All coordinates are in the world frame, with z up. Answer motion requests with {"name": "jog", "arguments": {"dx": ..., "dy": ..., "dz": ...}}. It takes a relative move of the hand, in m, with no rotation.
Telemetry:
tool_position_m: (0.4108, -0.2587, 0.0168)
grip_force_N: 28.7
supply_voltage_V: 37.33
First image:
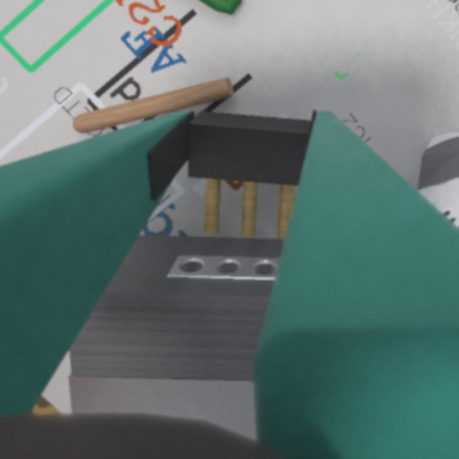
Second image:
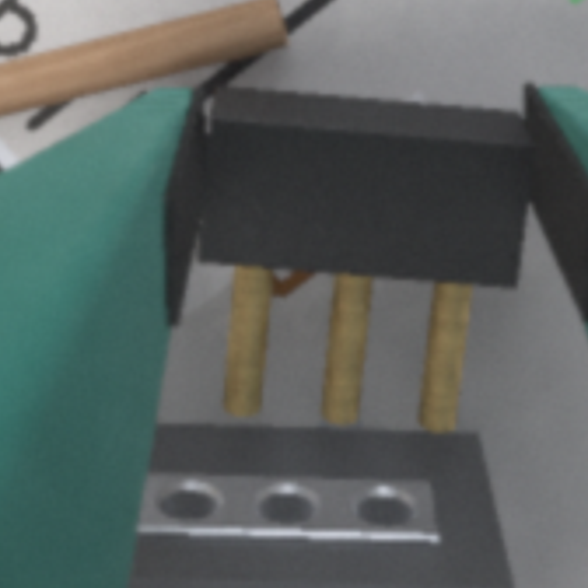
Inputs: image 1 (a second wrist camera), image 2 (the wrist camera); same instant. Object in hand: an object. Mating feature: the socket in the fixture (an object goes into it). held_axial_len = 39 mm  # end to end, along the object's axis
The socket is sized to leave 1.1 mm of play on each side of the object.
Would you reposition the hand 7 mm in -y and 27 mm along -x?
{"name": "jog", "arguments": {"dx": -0.0270, "dy": -0.0070, "dz": 0.0000}}
